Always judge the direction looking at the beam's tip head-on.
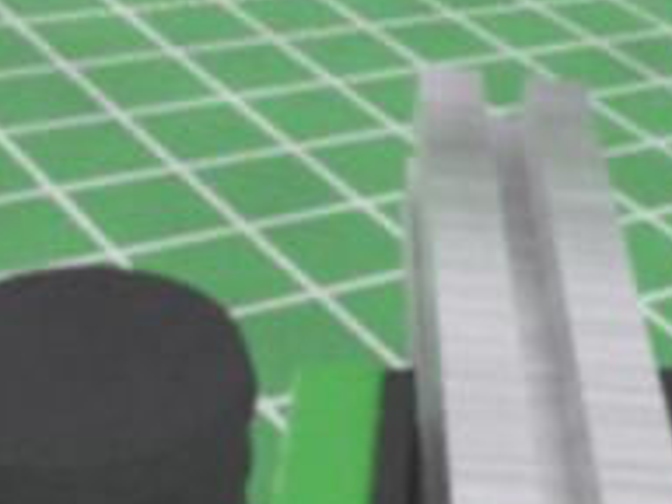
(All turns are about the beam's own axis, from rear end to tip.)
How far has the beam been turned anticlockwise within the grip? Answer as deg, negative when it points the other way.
8.7
